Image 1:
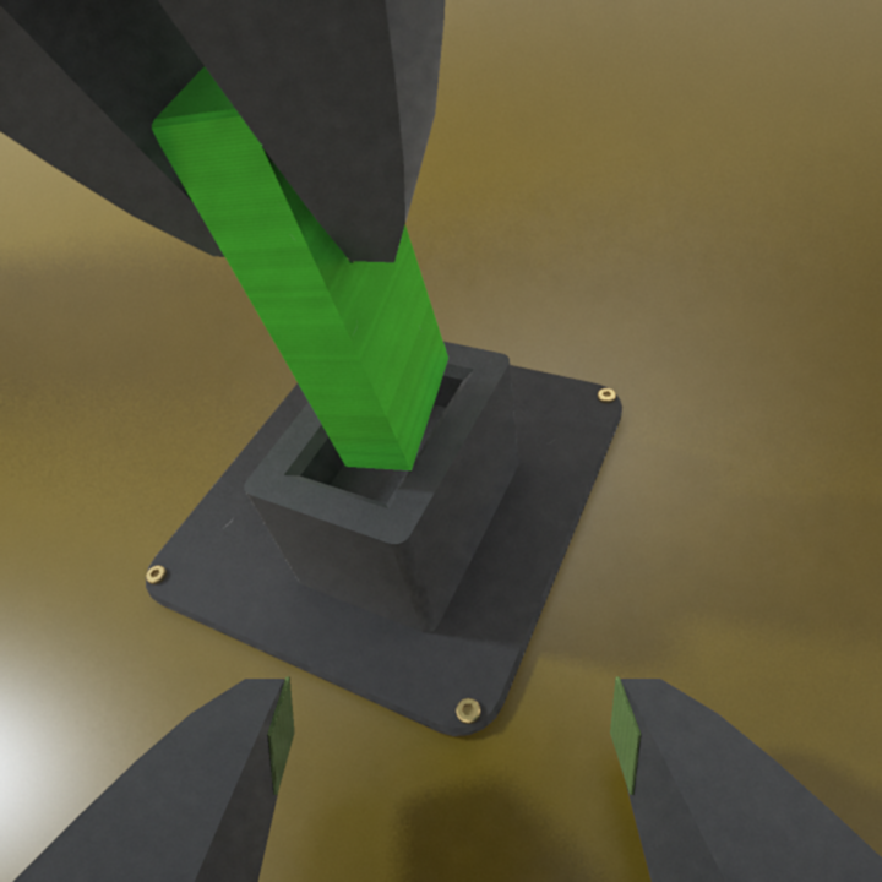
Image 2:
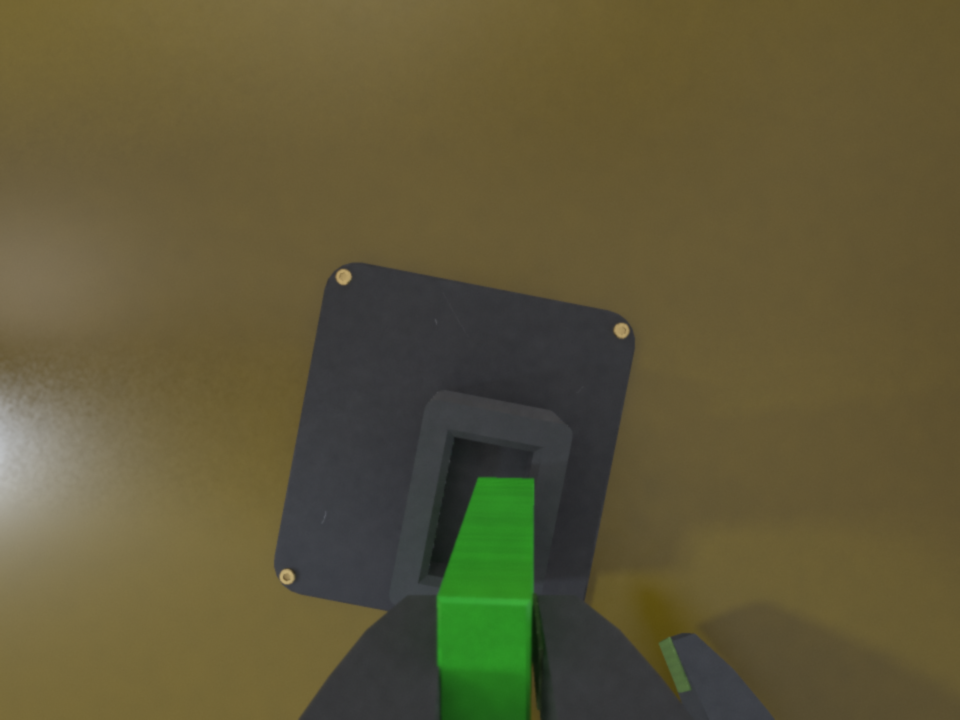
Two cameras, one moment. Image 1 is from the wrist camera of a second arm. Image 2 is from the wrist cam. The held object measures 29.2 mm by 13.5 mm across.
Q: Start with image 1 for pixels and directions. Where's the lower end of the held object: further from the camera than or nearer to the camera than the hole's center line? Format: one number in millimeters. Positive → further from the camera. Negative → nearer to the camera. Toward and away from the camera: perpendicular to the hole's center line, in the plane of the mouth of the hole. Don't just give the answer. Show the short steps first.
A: Image 1: leading end at [400, 411], hole at [383, 419]
Image 2: leading end at [506, 535], hole at [480, 515]
Let g be the gap along the axis, d the offset away from image 1's camera, and s the offset to the right in image 1
s ≈ 3.9 mm
In image 1 it looks 0.5 mm out along the axis: 0.71 g + 0.71 d - 0.01 s = 0.5
In image 2 it looks 4.8 mm out along the axis: 0.25 g - 0.85 d - 0.46 s = 4.8
Solving: g = 6.6 mm, d = -5.8 mm
Final answer: -5.8

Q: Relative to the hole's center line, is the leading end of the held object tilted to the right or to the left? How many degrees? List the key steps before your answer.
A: Leading end at [400, 411]
30 mm back along its center line: [350, 296]
If it were straight, that would be at [367, 289]
The difference has a component of 18.4 px to the left
At about 5.93 px/mm, that's 18.4 / 5.93 = 3.1 mm
Its back end leans asin(3.1 / 30) = 6° that way, so its leading end points to the right
Final answer: Right, 6°

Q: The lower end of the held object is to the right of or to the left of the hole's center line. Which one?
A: Right

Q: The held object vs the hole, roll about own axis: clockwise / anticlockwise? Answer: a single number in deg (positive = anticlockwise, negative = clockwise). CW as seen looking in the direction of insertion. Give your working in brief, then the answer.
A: Across its leading end, its midline runs from [372, 410] to [428, 412]
Matched to the hole, that would run from [375, 406] to [426, 417]
So it's rolled about 11° anticlockwise
Final answer: 11
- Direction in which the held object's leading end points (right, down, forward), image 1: [0.24, 0.62, 0.75]
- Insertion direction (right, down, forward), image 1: [0.14, 0.66, 0.74]
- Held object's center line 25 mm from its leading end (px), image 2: [500, 576]
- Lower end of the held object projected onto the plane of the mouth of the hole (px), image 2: [505, 528]
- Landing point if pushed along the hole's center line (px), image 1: [406, 433]

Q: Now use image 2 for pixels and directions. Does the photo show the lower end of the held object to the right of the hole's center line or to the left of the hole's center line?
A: Right

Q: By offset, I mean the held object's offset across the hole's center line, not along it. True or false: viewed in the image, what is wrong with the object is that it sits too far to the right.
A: True
